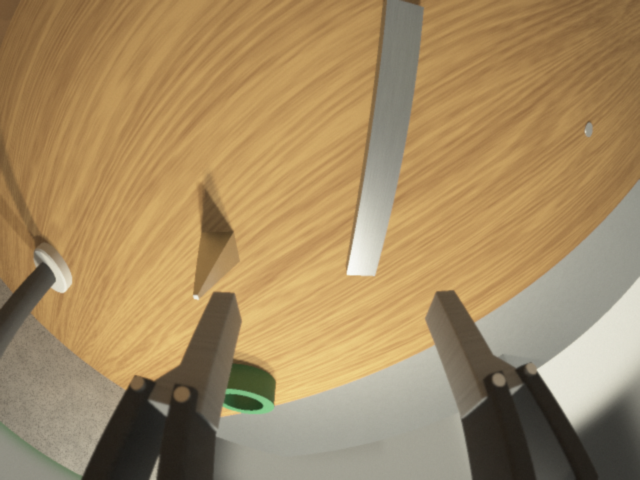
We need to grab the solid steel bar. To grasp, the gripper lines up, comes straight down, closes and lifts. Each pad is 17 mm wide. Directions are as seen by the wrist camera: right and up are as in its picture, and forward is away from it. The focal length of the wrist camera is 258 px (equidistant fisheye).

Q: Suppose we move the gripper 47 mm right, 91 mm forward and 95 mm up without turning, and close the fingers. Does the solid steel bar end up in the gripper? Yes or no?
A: No

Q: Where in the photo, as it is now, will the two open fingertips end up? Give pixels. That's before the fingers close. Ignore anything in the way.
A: (340, 149) and (433, 156)
